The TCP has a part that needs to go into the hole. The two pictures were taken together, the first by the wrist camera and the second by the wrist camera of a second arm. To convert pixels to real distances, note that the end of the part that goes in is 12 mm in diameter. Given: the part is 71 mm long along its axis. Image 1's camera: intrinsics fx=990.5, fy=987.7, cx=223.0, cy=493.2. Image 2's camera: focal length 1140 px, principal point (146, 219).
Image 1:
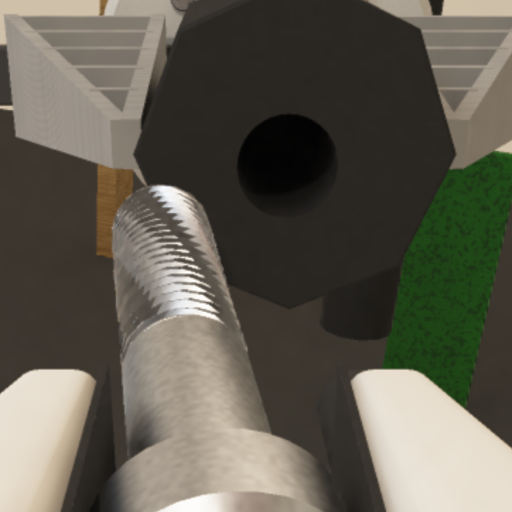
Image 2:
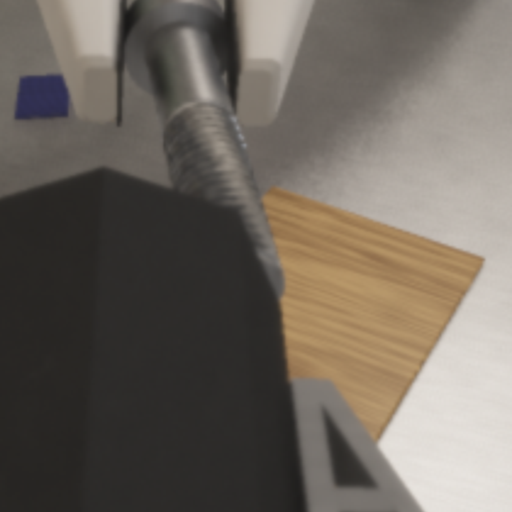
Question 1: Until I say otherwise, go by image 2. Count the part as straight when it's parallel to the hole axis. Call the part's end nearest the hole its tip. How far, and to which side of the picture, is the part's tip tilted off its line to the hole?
7° to the right
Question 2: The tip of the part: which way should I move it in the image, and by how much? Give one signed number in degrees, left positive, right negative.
7°
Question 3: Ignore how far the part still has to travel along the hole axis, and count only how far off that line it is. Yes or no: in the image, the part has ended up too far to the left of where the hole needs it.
No
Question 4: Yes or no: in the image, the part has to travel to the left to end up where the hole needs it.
Yes
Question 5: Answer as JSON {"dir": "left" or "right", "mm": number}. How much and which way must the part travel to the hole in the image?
{"dir": "left", "mm": 15.4}
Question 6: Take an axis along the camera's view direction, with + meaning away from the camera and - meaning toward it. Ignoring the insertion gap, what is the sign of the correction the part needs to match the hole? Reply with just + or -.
-
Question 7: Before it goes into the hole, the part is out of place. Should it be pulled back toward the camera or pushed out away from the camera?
Pulled back
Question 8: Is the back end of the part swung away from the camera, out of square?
Yes
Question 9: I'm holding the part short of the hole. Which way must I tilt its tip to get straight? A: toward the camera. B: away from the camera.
B
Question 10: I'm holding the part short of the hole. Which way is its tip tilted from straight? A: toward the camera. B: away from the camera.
A
